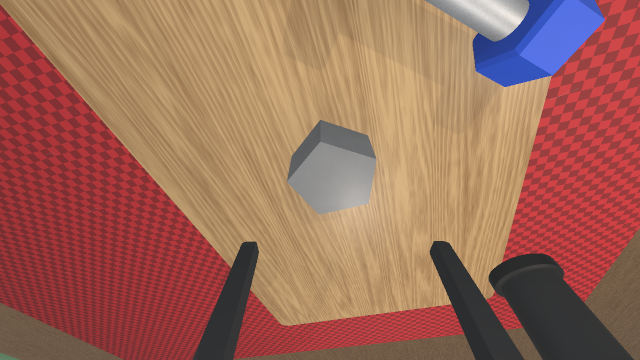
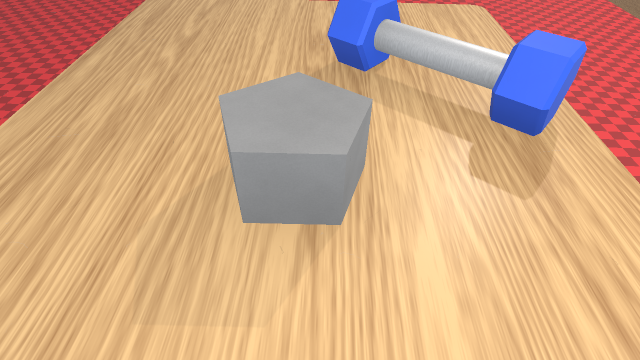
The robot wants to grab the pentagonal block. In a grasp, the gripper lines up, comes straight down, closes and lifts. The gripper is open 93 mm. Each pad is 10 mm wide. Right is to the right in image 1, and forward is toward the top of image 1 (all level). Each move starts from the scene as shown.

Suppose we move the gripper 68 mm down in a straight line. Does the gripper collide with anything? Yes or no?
No

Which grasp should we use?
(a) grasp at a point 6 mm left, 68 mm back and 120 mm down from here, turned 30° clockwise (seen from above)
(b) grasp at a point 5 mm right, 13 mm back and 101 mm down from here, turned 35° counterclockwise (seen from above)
(b)

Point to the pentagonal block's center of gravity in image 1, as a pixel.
(333, 168)
